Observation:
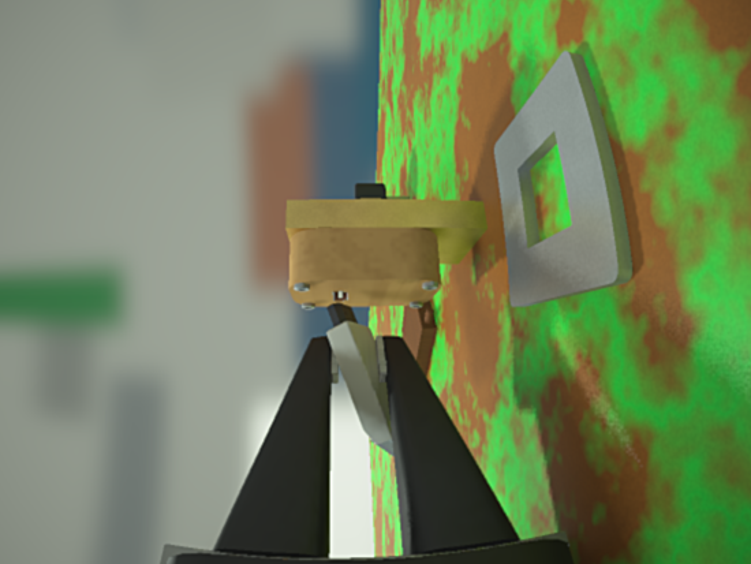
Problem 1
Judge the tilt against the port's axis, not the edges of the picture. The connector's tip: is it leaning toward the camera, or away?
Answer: away
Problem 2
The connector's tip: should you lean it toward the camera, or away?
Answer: toward
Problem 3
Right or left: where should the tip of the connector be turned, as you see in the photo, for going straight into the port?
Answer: right
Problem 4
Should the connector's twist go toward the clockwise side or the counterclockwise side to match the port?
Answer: clockwise
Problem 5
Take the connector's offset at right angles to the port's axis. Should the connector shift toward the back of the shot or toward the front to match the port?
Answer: Toward the back
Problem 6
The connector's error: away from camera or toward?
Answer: Toward the camera.
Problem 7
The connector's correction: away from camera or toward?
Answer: Away from the camera.
